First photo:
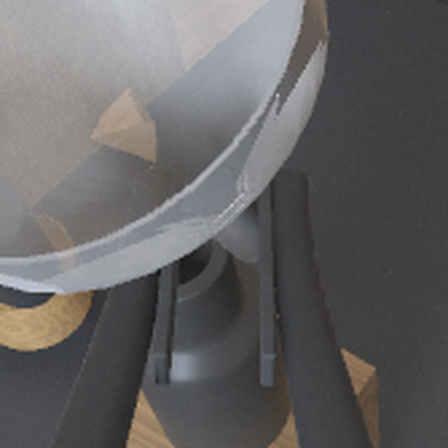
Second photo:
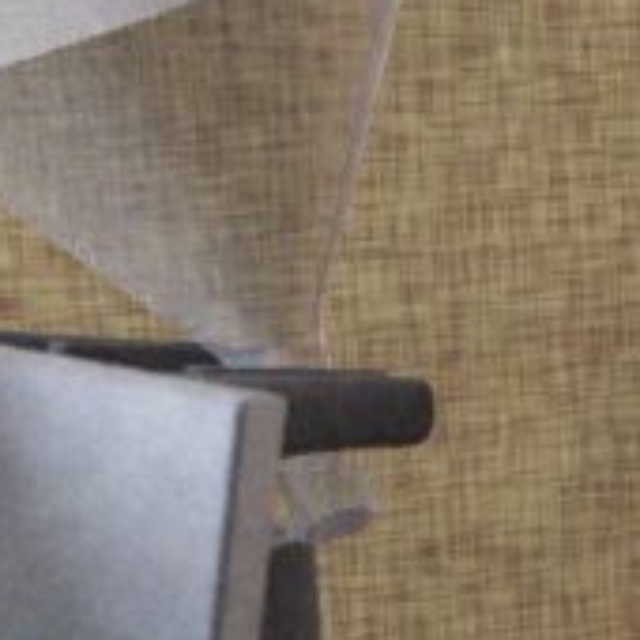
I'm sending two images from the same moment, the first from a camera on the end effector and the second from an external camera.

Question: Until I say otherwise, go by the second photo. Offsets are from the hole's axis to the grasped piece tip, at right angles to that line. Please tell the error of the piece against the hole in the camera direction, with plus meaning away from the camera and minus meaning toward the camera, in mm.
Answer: -8.1 mm
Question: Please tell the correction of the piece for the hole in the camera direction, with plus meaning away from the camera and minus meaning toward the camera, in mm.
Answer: +8.1 mm
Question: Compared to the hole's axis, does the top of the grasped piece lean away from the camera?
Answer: no
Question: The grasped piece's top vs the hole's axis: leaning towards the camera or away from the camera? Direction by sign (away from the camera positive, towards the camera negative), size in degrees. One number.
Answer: -4
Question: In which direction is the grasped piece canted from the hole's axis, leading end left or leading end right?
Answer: right
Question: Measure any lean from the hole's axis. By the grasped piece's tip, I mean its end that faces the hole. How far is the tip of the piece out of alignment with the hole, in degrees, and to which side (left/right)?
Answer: 16 degrees, right
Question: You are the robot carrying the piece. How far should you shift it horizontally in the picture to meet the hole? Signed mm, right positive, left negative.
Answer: -14.9 mm
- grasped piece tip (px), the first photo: (252, 239)
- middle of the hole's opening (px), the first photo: (171, 251)
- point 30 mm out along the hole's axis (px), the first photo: (135, 155)
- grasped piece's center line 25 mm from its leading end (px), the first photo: (204, 185)
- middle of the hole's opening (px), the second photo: (214, 535)
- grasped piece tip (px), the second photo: (340, 527)
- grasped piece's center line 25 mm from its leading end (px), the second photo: (264, 326)
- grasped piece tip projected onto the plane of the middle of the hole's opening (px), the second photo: (341, 540)
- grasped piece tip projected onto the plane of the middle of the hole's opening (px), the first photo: (253, 243)
